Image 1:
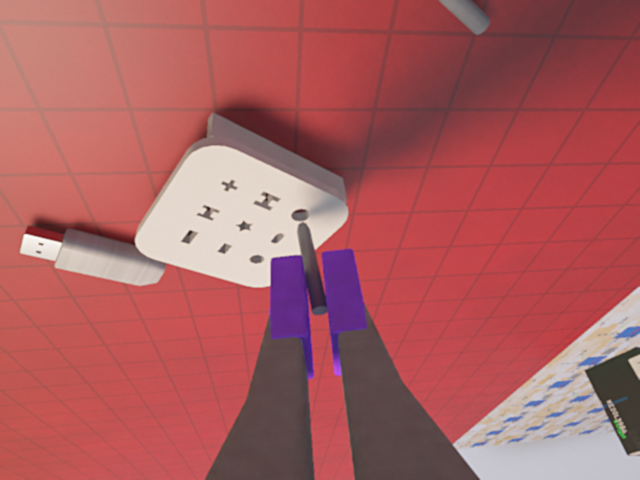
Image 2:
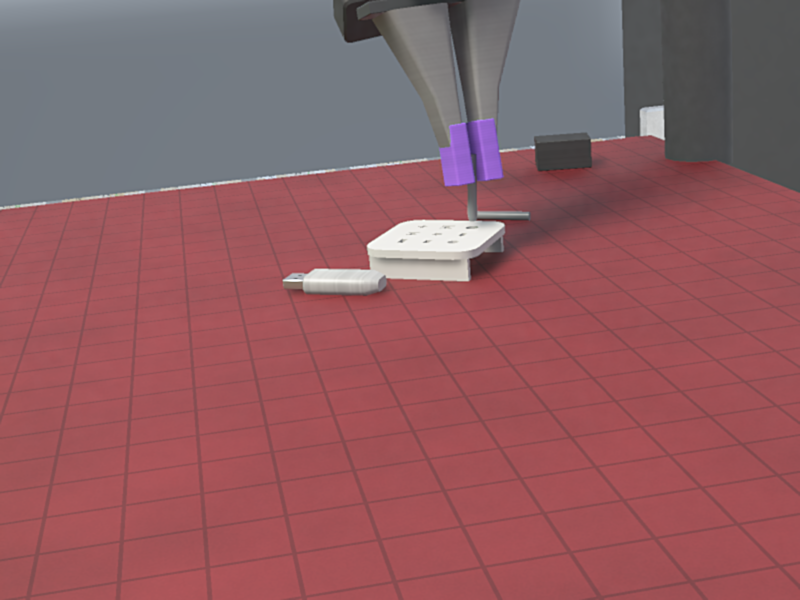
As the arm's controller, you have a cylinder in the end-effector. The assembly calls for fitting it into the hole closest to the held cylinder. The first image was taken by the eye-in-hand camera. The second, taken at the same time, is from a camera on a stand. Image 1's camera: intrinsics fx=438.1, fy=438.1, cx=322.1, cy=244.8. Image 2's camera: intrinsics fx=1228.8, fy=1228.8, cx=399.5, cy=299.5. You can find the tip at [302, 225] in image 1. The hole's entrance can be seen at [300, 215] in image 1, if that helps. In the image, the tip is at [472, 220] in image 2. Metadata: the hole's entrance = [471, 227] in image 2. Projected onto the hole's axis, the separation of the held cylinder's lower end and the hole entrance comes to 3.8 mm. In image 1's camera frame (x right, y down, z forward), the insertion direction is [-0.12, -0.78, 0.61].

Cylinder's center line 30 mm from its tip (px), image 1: [317, 298]
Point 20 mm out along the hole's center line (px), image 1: [306, 262]
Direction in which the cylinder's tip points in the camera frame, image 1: [-0.18, -0.75, 0.64]
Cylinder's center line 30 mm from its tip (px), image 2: [471, 162]
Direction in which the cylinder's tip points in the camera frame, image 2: [0.03, 0.97, 0.24]
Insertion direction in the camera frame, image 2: [0.08, 0.95, 0.29]
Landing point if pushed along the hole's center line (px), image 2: [473, 227]
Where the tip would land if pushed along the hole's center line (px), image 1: [301, 217]

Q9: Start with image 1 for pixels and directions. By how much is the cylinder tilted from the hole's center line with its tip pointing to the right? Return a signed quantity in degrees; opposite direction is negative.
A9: -4

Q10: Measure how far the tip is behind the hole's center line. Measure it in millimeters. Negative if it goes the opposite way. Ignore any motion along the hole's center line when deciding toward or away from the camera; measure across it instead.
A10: 1.2

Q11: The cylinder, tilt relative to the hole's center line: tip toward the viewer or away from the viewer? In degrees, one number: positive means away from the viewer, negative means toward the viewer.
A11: 2

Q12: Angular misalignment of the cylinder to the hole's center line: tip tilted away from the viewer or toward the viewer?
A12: Away

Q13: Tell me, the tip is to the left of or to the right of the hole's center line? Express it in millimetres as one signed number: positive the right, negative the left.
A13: 0.2

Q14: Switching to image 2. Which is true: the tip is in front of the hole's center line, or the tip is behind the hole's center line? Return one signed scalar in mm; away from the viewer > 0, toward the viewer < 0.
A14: -1.0

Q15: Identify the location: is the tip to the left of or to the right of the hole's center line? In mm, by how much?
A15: Right, 0.6 mm

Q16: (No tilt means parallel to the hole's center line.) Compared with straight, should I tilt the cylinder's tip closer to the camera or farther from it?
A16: Farther from the camera.

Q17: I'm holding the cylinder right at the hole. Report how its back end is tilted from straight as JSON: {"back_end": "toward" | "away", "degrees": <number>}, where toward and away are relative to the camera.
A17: {"back_end": "away", "degrees": 3}
